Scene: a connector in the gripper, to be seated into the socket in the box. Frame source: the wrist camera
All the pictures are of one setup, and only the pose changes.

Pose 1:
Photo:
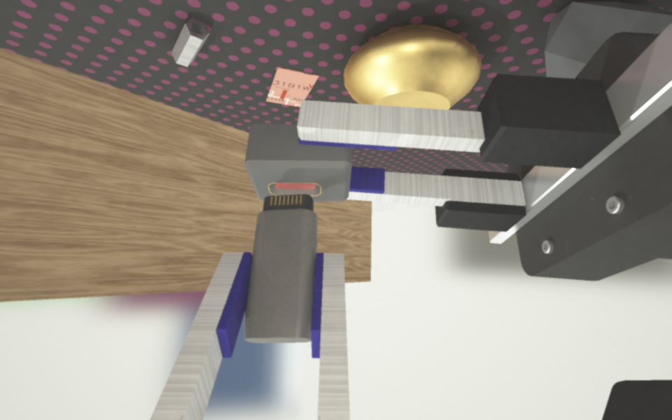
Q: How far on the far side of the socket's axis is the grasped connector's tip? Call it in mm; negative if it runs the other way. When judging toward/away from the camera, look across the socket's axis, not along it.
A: +2.7
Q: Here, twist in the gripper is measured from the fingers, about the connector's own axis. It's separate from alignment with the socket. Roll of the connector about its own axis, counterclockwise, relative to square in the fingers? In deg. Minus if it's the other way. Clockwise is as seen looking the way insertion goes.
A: +7
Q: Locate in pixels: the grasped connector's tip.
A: x=289, y=200
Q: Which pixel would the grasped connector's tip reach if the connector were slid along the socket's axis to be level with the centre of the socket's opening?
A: x=289, y=192
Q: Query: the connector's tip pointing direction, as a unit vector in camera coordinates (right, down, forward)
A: [0.00, -0.88, 0.48]
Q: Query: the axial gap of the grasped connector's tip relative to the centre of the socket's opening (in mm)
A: 3.0

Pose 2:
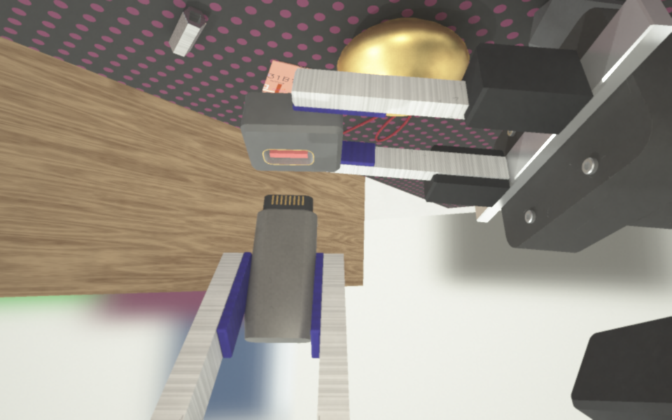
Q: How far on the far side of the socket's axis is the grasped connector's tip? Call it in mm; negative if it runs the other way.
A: +3.8
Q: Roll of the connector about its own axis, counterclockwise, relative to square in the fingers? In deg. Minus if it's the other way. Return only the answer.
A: -2
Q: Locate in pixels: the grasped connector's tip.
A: x=289, y=200
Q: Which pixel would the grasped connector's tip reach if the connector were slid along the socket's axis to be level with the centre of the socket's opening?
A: x=291, y=163
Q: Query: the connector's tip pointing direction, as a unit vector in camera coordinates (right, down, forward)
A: [0.00, -0.88, 0.48]
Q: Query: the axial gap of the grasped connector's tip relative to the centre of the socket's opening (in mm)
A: 15.6

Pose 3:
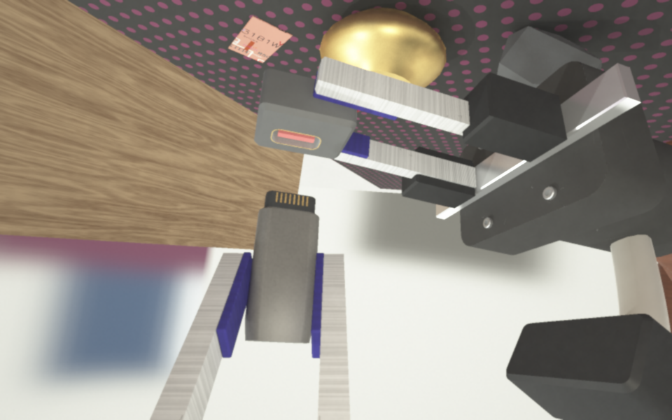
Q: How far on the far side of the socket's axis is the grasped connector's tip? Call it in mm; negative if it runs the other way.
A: +0.1
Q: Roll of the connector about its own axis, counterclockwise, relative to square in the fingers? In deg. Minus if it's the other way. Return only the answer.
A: -16
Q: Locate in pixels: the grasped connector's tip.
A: x=290, y=197
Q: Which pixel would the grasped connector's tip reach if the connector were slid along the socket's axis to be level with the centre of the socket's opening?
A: x=296, y=139
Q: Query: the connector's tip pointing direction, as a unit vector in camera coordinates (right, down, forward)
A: [0.03, -0.92, 0.39]
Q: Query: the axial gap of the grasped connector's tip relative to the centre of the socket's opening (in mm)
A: 23.6
